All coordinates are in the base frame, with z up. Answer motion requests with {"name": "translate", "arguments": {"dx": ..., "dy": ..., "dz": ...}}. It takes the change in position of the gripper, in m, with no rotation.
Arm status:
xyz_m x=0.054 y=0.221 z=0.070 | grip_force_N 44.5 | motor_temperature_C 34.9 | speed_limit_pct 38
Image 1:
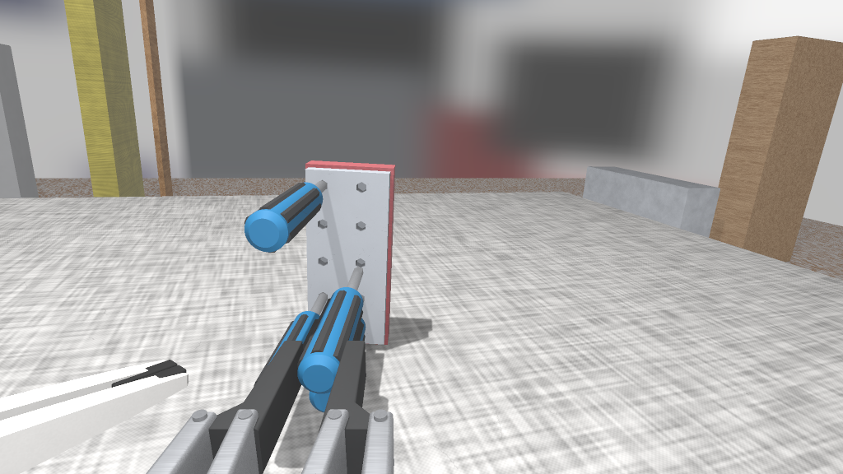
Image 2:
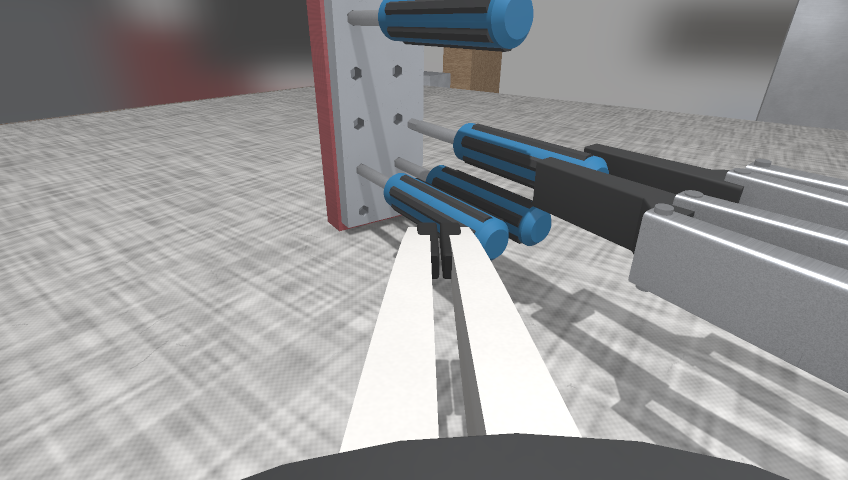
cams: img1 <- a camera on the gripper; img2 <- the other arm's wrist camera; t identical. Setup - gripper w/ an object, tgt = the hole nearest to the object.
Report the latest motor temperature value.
34.9 C
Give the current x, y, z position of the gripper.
x=0.054 y=0.221 z=0.070
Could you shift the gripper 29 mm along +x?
{"name": "translate", "arguments": {"dx": 0.029, "dy": 0.000, "dz": 0.000}}
